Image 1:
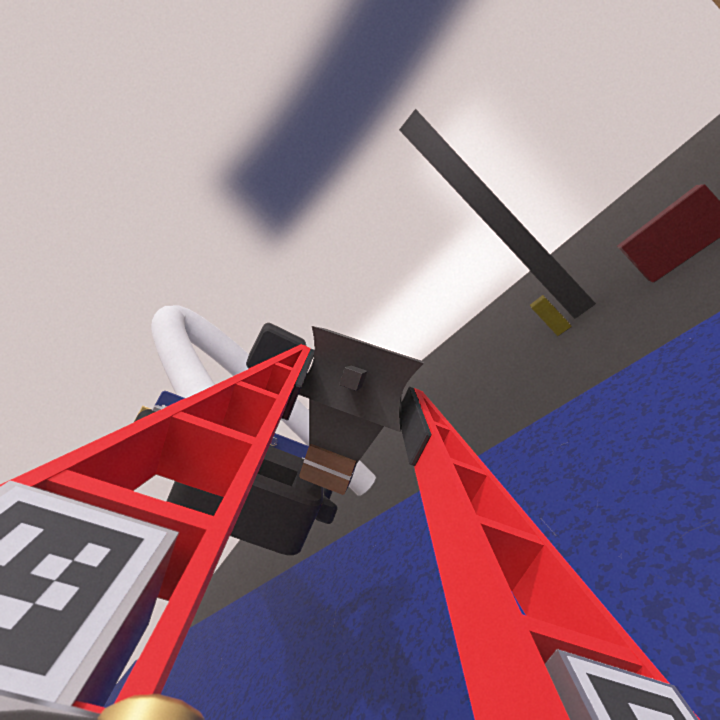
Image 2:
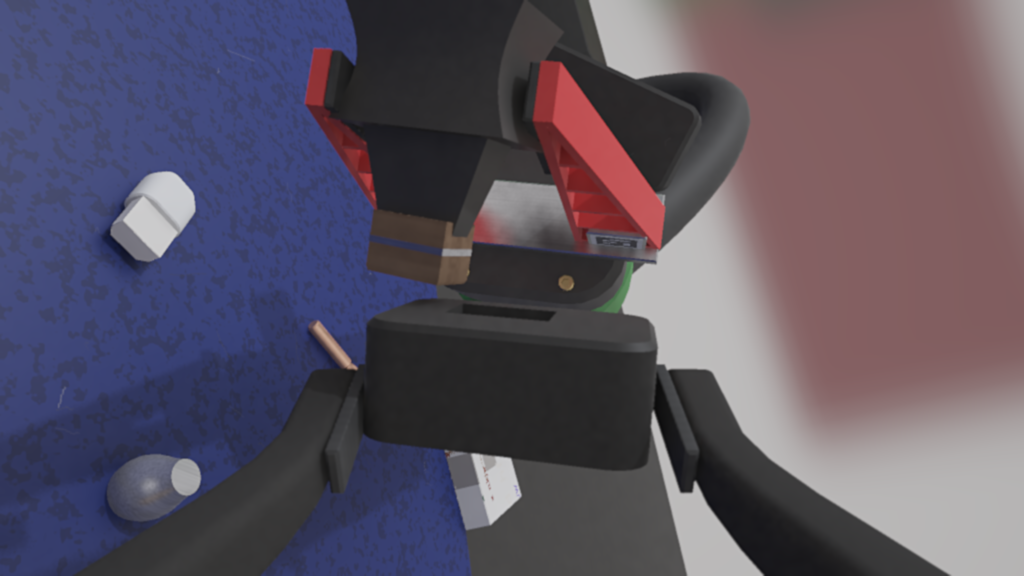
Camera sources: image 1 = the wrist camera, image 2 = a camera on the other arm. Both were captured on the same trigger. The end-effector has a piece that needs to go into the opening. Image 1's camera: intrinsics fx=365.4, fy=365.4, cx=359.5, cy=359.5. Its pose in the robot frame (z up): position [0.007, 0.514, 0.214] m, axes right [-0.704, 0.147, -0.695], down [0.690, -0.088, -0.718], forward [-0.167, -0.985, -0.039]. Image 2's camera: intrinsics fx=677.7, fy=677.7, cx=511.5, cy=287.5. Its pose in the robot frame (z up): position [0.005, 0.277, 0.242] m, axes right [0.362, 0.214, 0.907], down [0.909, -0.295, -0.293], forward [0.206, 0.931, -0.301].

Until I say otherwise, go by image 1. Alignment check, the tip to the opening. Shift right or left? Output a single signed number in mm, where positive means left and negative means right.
18

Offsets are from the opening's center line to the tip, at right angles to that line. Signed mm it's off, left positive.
-18 mm

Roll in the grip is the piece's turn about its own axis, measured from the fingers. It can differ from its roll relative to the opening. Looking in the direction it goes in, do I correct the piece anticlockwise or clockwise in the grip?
anticlockwise

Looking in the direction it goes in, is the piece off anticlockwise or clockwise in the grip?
clockwise

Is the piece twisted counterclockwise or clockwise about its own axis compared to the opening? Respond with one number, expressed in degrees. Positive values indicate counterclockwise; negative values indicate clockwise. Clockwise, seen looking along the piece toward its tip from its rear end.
-15.0

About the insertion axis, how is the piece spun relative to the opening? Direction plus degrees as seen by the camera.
CW 15.0°

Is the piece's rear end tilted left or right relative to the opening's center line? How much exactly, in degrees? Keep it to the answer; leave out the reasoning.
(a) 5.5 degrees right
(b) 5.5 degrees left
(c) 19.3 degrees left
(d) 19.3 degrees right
b

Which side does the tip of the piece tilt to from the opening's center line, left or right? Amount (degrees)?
right, 5.5 degrees

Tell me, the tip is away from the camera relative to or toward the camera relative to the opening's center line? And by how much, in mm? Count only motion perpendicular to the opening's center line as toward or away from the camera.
toward, 2 mm

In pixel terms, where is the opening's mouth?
[271, 470]

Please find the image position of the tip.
[325, 480]

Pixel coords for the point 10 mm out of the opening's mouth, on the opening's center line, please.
[283, 443]

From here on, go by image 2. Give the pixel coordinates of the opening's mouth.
[503, 311]

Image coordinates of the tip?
[416, 276]

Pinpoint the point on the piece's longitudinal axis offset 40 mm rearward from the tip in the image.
[448, 55]

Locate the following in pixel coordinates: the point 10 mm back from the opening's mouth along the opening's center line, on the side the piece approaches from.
[506, 255]

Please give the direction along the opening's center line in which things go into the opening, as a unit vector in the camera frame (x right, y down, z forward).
[-0.06, 0.99, 0.11]

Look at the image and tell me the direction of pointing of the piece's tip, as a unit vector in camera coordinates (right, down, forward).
[-0.16, 0.98, 0.12]

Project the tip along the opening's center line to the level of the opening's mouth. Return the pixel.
[415, 301]

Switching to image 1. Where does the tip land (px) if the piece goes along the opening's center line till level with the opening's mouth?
[319, 493]

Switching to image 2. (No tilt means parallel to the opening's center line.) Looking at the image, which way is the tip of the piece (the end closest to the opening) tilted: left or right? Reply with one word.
left
